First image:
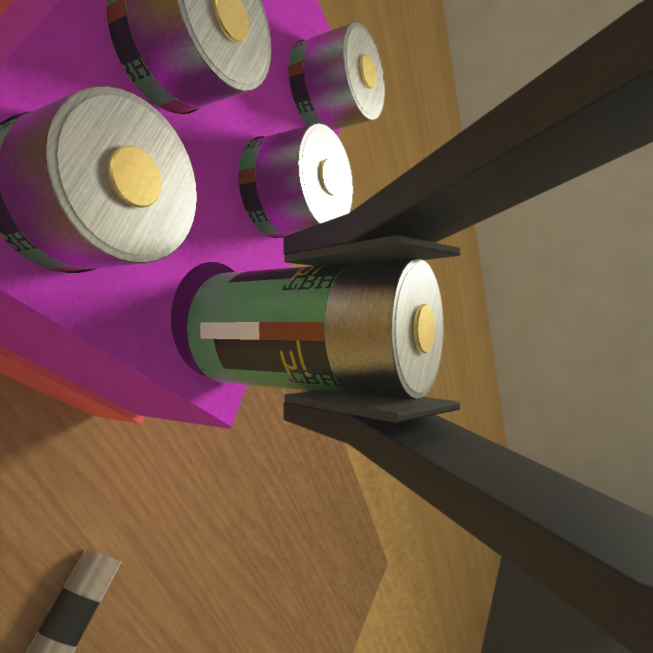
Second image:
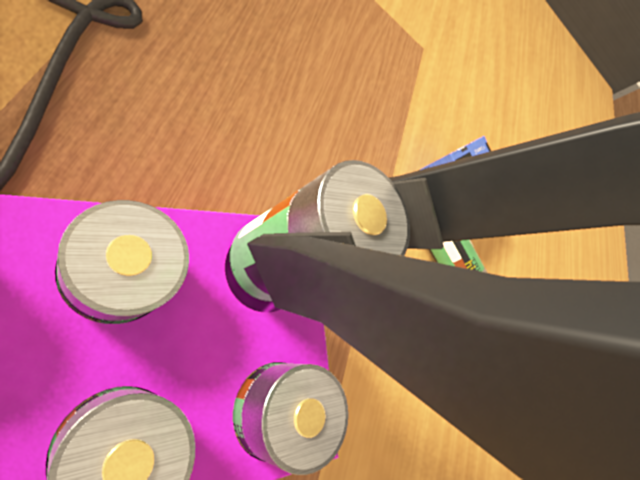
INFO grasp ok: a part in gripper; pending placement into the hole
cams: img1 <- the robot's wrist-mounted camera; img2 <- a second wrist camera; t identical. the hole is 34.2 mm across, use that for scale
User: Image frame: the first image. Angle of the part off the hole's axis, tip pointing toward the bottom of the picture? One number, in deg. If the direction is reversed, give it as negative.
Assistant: 0

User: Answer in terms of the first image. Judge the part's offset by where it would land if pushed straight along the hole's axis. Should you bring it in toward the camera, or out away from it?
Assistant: In toward the camera

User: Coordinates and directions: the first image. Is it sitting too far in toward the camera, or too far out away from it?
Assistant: Too far out away from it
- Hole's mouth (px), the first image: (216, 319)
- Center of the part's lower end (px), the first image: (228, 327)
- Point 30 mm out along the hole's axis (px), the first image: (298, 318)
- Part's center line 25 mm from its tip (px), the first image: (296, 328)
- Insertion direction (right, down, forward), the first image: [-0.85, 0.00, 0.52]
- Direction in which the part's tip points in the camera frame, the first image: [-0.85, 0.00, 0.53]
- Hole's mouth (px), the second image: (265, 269)
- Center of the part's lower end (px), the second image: (269, 259)
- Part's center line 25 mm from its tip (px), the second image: (301, 245)
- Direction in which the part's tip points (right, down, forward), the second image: [-0.56, 0.24, 0.80]
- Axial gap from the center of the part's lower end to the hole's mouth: 0.002 m
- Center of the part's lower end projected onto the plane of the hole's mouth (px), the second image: (266, 261)
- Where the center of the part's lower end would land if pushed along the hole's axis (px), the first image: (222, 327)
